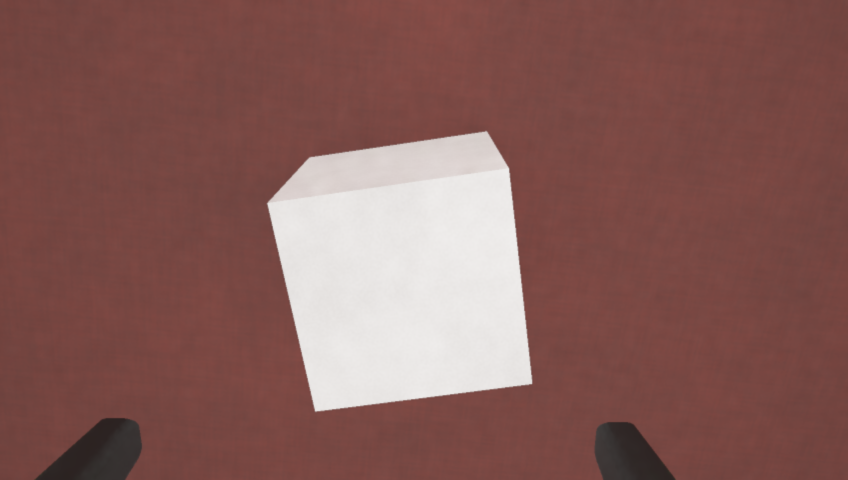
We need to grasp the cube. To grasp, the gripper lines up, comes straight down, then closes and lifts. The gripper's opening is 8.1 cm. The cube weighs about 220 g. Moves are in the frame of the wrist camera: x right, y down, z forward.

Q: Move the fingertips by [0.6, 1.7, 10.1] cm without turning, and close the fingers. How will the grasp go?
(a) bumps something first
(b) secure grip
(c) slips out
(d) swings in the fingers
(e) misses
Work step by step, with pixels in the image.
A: Open fingertips: [291, 395] and [533, 396]
Their height above the table: 3.4 cm
Way in: clear.
Between the pads: nothing. They close 0.8 cm to the side of it.
Answer: e

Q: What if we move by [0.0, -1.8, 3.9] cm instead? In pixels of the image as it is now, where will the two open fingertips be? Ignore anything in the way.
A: [212, 311] and [552, 313]
